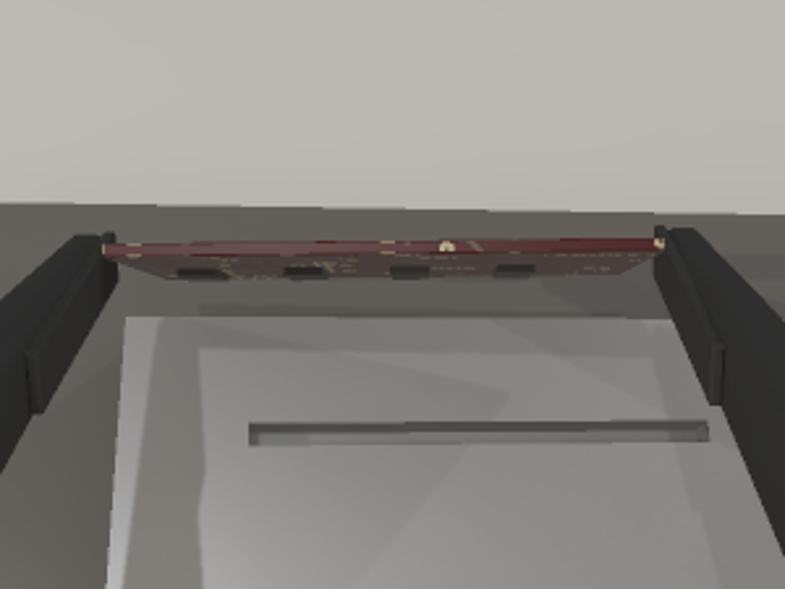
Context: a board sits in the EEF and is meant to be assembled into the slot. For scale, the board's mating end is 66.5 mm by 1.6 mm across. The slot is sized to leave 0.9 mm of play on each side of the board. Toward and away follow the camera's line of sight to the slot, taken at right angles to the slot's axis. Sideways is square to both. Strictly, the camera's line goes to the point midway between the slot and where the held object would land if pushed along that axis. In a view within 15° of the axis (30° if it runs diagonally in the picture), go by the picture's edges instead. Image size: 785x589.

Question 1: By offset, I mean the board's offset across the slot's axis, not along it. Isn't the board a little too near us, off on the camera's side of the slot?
No
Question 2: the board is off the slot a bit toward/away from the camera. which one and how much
away, 14.4 mm
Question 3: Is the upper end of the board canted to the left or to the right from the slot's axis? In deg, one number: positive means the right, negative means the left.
0
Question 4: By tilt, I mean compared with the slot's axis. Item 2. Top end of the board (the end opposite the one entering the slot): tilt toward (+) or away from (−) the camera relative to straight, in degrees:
18°
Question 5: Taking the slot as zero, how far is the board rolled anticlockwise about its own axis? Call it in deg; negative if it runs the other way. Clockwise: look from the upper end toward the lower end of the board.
0
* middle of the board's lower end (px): [393, 272]
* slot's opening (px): [484, 432]
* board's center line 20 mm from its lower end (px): [389, 261]
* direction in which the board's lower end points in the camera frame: [-0.01, 0.19, 0.98]
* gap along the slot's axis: 7.6 mm
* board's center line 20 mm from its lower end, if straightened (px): [408, 218]
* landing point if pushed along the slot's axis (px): [388, 289]
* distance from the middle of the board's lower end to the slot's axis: 25.9 mm
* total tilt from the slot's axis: 18 degrees
